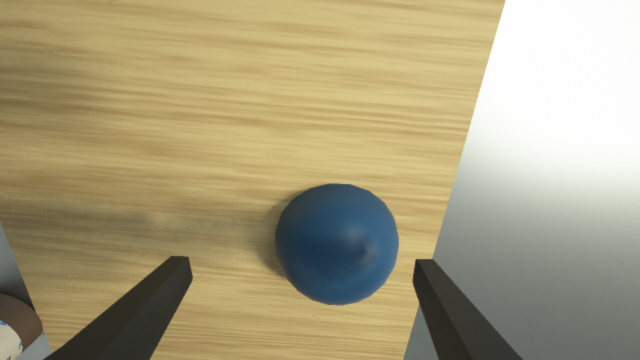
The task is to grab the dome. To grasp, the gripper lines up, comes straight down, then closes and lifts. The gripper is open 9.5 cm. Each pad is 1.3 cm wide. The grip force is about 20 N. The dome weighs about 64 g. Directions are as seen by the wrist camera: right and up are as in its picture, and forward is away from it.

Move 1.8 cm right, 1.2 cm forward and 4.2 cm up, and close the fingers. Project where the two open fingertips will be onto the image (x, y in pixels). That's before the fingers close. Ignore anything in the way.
(240, 171) and (444, 172)

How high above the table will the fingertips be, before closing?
2.2 cm

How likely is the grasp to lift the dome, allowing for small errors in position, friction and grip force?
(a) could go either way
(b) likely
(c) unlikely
c

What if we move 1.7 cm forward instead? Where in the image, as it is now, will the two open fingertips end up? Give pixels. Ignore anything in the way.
(206, 256) and (402, 258)

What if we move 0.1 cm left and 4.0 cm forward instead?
(220, 245) and (387, 247)

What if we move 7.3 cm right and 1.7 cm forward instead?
(355, 256) and (553, 258)

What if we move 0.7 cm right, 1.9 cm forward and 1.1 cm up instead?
(221, 232) and (414, 234)
